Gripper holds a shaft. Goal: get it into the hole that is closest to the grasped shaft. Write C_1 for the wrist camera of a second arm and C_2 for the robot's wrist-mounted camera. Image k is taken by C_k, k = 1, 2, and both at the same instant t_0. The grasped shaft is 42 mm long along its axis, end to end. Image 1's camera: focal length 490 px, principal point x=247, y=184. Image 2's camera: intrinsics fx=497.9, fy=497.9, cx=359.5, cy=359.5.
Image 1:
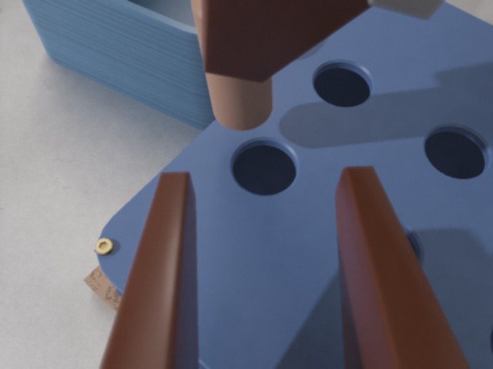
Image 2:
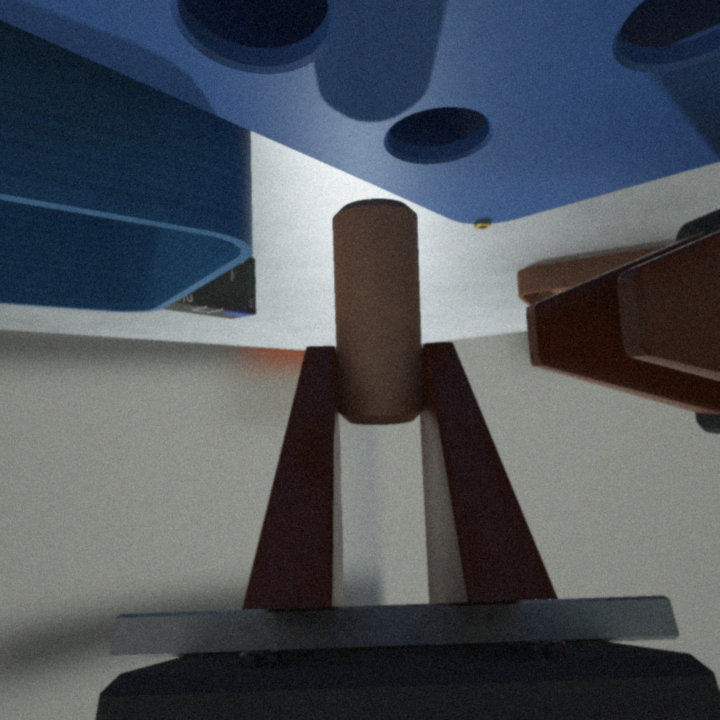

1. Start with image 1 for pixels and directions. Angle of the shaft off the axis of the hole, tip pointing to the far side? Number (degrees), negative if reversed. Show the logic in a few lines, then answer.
If it were straight, the shaft would be seen about 38° from end-on
It's seen about 37° from end-on
Its back end leans 38 - 37 = 1° to the near side, so its tip points to the far side
=> 1

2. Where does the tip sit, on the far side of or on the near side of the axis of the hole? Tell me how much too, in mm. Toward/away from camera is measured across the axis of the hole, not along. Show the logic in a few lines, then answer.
Image 1: tip at x=243, y=110, hole at x=264, y=165
Image 2: tip at x=374, y=208, hole at x=437, y=138
Let g be the gap along the axis, d the offset away from image 1's camera, and s the offset to the right in image 1
s ≈ -7.1 mm
In image 1 it looks 15.2 mm out along the axis: 0.52 g + 0.85 d + 0.04 s = 15.2
In image 2 it looks 11.3 mm out along the axis: 0.88 g - 0.17 d - 0.44 s = 11.3
Solving: g = 11.5 mm, d = 11.2 mm
=> far side, 11.2 mm

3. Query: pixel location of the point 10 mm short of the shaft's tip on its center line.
x=240, y=87

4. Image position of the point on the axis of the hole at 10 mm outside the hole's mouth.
x=266, y=146

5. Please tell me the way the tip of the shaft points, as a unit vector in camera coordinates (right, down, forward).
[0.06, 0.48, 0.88]

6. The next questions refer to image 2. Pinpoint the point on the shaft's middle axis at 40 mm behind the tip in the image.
x=380, y=409

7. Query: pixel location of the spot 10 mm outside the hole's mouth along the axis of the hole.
x=440, y=189

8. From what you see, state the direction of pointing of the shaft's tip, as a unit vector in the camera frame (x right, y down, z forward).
[-0.03, -1.00, 0.00]

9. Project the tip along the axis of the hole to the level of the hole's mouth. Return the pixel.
x=372, y=153

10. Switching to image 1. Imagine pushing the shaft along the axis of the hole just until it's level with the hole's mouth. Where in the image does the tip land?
x=242, y=133
